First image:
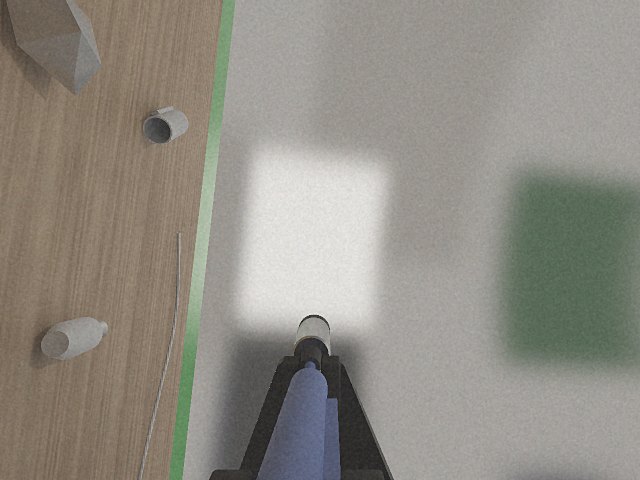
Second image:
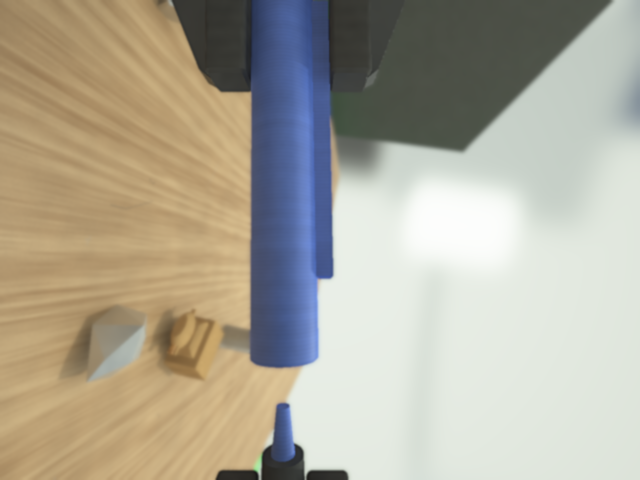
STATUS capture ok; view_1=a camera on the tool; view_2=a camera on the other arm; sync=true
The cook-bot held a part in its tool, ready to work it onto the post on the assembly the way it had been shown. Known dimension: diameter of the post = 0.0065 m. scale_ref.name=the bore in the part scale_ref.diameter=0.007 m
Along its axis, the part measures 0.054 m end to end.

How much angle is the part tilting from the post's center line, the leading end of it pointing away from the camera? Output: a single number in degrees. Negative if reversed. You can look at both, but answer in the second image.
-6
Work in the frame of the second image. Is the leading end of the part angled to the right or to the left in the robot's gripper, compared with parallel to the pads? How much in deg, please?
right, 1°
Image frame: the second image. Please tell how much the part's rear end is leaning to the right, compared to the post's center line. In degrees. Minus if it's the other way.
0
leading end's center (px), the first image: [308, 386]
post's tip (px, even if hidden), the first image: [309, 376]
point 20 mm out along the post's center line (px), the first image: [304, 415]
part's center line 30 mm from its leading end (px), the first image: [297, 450]
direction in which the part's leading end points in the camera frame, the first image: [0.05, 0.10, 0.99]
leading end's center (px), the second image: [284, 359]
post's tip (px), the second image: [283, 405]
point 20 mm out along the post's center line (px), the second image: [283, 259]
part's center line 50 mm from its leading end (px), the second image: [282, 23]
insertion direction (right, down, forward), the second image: [0.00, 1.00, -0.02]
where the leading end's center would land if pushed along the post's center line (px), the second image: [284, 405]
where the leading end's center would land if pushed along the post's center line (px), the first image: [309, 376]
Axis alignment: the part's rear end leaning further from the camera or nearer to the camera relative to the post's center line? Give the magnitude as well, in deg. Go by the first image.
nearer, 5°
